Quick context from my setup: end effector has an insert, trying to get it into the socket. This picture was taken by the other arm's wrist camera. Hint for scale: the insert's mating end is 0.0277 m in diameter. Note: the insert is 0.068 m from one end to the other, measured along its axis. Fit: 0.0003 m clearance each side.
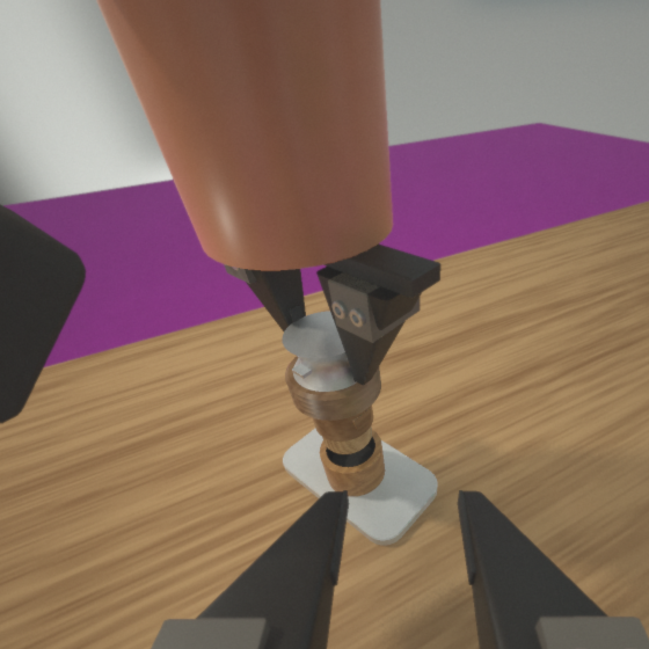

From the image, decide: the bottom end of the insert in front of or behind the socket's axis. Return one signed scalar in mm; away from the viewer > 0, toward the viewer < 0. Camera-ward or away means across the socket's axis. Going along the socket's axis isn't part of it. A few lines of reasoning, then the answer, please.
Tip at (348, 435), socket at (350, 447)
Gap along the axis ≈ 10.1 mm
Pushed straight in, it lands at (350, 447)
Its miss has a component of 0.0 px toward the viewer
Scale that way ≈ 1.3 px/mm
Offset = 0.0 / 1.3 = 0.0 mm
=> 0.0

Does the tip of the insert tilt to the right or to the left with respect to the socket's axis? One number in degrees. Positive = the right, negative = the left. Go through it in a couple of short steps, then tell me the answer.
Tip at (348, 435)
50 mm back along its center line: (332, 366)
If it were straight, that would be at (332, 366)
The difference has a component of 0.0 px to the right
At about 2.16 px/mm, that's 0.0 / 2.16 = 0.0 mm
Its tail end leans asin(0.0 / 50) = 0° that way
=> 0
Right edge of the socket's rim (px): (374, 441)
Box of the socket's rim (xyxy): [326, 429, 374, 466]
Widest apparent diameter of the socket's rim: 49 px
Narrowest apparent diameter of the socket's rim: 37 px
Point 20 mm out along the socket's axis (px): (345, 424)
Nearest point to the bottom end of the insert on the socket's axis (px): (348, 435)
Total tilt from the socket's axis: 0°
